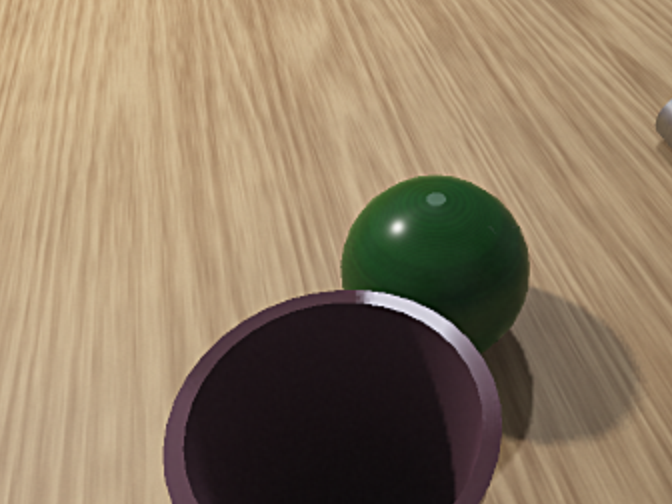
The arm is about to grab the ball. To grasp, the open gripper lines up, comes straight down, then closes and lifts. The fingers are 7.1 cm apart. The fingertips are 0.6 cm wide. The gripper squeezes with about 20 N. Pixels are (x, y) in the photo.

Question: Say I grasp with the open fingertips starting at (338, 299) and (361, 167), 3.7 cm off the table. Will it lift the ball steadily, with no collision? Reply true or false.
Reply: false
